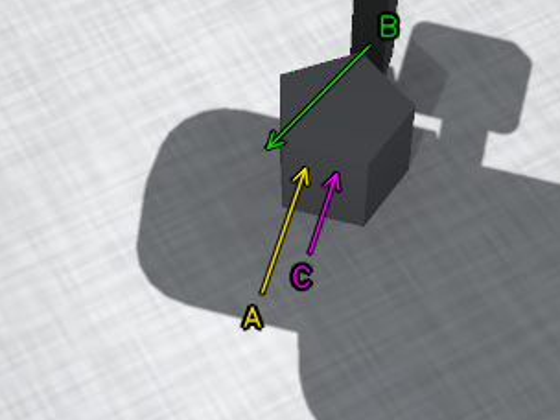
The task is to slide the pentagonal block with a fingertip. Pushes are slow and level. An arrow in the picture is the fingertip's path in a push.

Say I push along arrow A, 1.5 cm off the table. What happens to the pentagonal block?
It slides, and turns clockwise by about 5° (seen from above).
